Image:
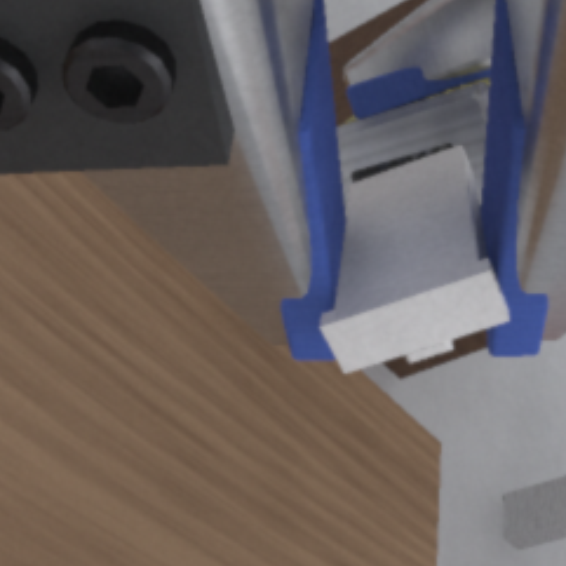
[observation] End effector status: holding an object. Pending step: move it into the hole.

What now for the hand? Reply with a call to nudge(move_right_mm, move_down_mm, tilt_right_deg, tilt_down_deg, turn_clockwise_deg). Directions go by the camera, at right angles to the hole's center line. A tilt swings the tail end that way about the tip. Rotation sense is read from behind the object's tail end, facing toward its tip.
nudge(-2.7, 2.0, -11, -9, 1)
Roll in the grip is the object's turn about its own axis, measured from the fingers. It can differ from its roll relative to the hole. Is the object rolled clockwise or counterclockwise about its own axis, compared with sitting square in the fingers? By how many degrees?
counterclockwise, 20°
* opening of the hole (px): (406, 175)
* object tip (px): (412, 181)
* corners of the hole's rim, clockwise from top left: (349, 172), (451, 141), (464, 179), (362, 208)
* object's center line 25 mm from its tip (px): (414, 302)
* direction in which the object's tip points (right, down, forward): [-0.03, -0.48, 0.88]
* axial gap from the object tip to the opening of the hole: 9.7 mm
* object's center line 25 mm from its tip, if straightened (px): (353, 259)
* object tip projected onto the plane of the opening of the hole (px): (428, 160)
